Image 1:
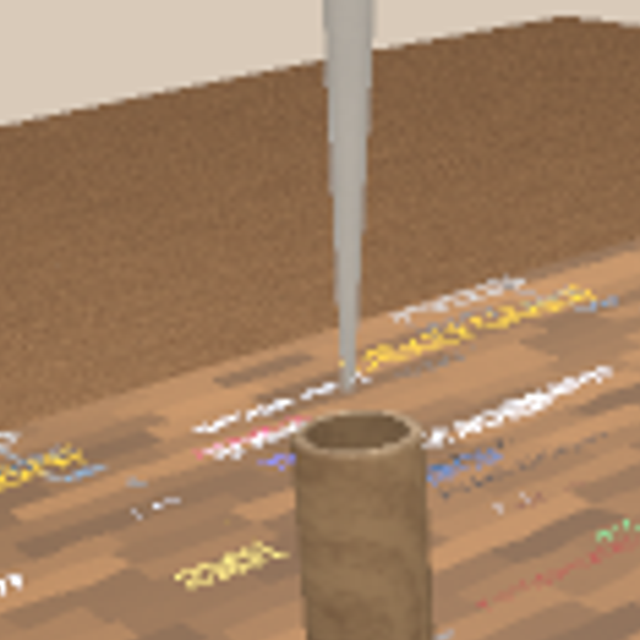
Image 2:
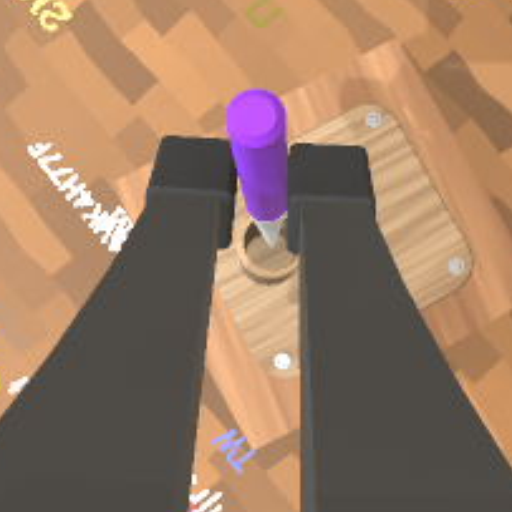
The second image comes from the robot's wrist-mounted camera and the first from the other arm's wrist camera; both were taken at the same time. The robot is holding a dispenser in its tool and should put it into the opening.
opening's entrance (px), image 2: (272, 242)
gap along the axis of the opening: 5 mm
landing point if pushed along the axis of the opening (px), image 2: (272, 245)
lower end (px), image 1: (347, 388)
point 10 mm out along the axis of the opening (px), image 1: (351, 341)

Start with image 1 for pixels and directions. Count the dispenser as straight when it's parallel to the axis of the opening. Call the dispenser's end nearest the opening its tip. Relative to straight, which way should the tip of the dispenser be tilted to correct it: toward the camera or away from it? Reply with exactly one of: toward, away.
away
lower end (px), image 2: (272, 244)
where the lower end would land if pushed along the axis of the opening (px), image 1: (350, 432)
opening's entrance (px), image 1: (357, 431)
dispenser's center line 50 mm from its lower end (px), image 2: (266, 201)
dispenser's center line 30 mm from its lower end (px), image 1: (348, 103)

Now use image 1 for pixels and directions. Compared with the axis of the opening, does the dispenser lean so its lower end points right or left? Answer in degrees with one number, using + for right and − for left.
-3.5

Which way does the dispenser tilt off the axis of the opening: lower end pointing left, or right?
left
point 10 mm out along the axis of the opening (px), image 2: (272, 238)
